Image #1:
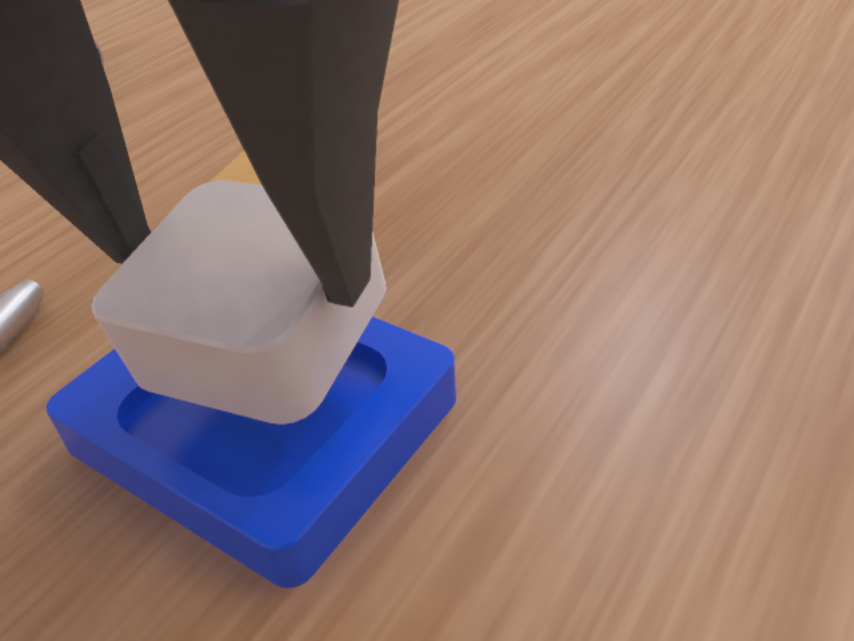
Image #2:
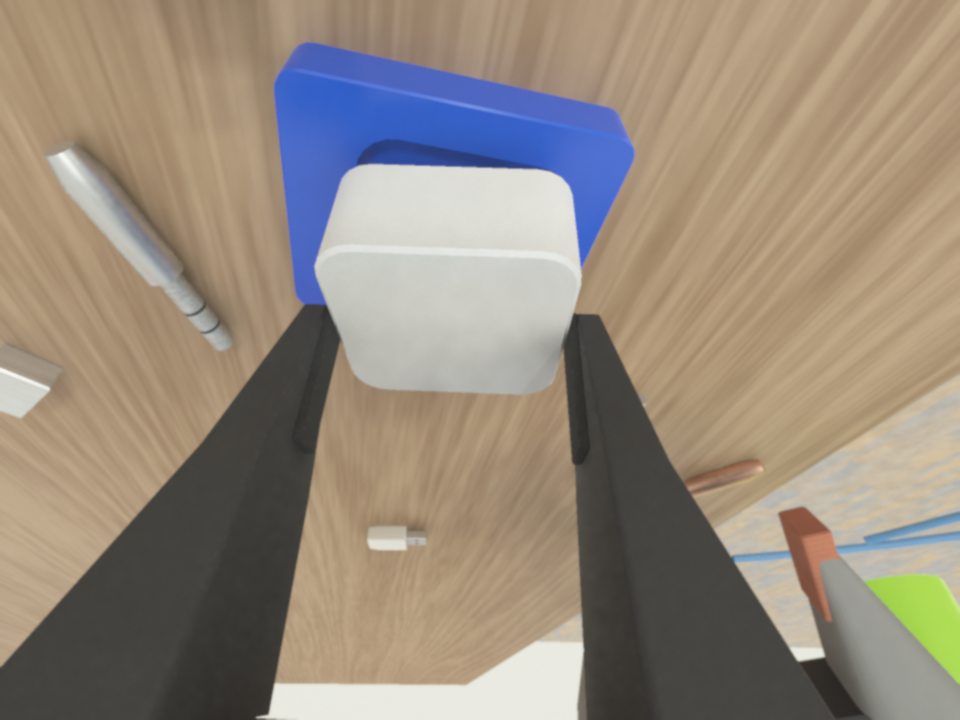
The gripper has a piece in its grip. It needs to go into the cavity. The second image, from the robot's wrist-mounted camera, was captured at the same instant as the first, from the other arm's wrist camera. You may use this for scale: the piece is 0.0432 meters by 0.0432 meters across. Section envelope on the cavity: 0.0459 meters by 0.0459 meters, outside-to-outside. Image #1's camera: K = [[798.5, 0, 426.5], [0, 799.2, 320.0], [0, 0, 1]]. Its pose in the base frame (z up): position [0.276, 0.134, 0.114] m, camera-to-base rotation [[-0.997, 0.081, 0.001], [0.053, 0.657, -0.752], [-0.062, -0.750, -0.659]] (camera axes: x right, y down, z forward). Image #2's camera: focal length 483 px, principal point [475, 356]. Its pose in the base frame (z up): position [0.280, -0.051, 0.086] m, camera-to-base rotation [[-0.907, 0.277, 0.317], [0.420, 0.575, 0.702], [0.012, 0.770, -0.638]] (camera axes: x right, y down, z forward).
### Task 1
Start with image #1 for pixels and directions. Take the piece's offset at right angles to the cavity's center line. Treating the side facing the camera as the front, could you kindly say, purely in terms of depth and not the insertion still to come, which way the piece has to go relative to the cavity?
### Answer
Toward the front
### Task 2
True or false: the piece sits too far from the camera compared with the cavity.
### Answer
True
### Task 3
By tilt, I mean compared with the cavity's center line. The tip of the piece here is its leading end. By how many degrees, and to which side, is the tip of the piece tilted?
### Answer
6° to the right
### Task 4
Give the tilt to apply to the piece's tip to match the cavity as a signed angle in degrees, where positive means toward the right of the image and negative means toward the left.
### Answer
-6°
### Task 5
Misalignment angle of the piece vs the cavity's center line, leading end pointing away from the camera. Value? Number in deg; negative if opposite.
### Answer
2
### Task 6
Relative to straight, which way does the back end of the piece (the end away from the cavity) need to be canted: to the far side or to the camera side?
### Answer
Far side
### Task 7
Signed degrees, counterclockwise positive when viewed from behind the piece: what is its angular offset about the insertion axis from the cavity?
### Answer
+11
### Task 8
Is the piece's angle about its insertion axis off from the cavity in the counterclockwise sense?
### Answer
Yes.
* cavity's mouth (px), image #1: [254, 388]
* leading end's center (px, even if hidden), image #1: [264, 330]
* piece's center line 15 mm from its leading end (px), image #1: [242, 278]
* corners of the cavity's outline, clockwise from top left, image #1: [99, 416], [249, 295], [402, 360], [260, 511]
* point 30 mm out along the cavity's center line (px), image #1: [222, 278]
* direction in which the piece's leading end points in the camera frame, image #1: [0.15, 0.69, 0.71]
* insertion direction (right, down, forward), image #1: [0.06, 0.75, 0.66]
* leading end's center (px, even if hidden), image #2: [457, 254]
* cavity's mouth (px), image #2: [453, 244]
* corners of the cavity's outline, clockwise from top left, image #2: [355, 131], [579, 174], [520, 323], [353, 300]
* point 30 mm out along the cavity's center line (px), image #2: [450, 339]
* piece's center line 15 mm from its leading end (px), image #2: [452, 310]
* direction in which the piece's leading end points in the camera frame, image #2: [0.04, -0.83, 0.56]
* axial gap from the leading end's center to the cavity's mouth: 11.7 mm
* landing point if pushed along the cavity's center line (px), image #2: [458, 222]
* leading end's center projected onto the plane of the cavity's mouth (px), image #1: [274, 369]
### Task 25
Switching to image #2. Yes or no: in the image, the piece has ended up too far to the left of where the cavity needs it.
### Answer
No
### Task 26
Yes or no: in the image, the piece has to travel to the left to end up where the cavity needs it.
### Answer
Yes
